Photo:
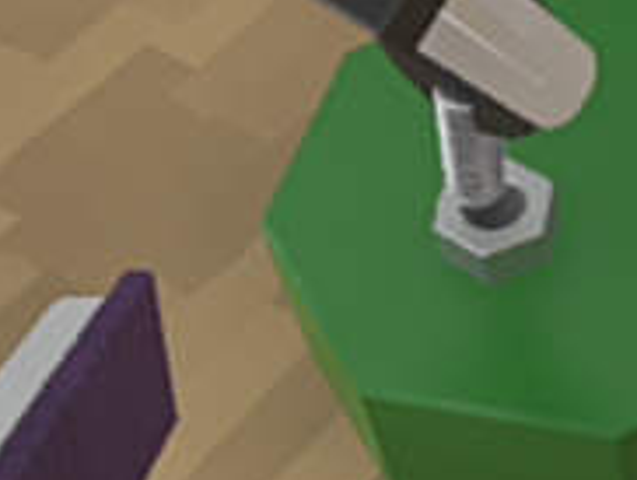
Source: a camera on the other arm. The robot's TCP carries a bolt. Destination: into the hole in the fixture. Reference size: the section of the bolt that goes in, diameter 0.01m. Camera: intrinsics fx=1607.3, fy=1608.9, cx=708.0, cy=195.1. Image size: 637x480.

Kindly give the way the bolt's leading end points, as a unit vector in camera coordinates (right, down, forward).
[-0.05, 0.59, 0.81]

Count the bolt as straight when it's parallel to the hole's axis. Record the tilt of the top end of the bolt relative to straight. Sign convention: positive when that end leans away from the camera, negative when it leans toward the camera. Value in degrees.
-5°

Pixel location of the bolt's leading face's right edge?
(505, 177)

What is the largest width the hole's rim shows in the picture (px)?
65 px

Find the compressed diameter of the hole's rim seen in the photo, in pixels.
49 px

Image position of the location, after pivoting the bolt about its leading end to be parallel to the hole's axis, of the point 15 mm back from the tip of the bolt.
(462, 120)

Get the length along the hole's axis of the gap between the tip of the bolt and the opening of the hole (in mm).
8.9 mm

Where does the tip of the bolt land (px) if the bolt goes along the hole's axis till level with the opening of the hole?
(484, 217)

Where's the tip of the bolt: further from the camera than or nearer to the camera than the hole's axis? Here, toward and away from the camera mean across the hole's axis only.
Nearer

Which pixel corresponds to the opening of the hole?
(493, 203)
